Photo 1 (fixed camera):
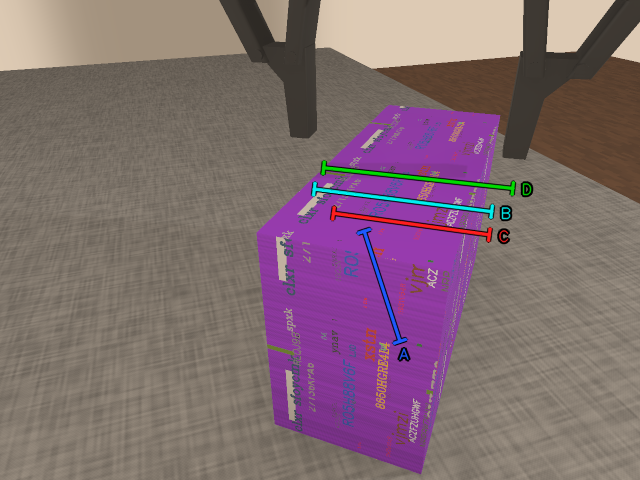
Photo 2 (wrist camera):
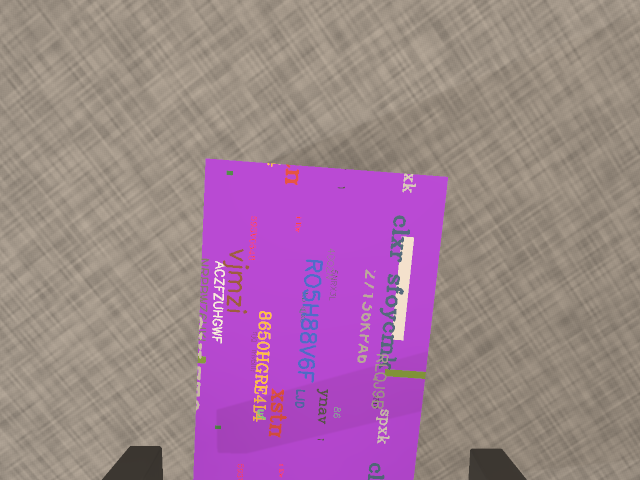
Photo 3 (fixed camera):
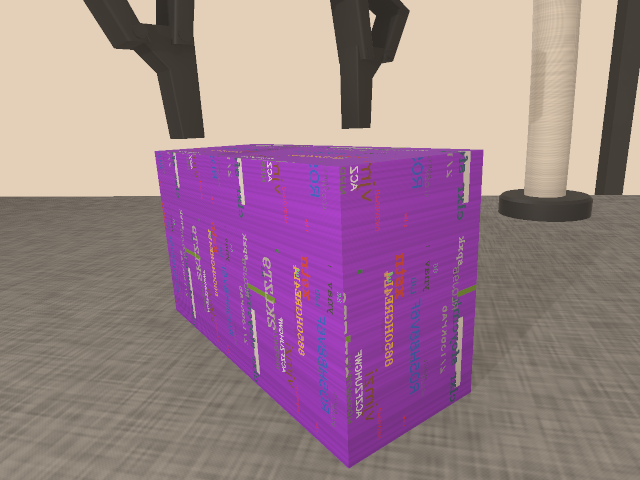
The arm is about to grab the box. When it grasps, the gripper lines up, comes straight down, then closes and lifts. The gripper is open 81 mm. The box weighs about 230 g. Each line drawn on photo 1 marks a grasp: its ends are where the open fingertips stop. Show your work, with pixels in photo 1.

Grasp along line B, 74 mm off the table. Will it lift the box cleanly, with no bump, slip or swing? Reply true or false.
Open fingertips: [314, 189] and [491, 211]
Way in: clear.
The fingers overlap it by 19 mm from their tips.
Width at the pads: 63 mm
Once gripped, the pads press on it head-on.
Weight: about 230 g
Center of mass: [401, 250], 1 mm horizontally from the middle of where it's gripped
The pads can hold that.
Answer: true
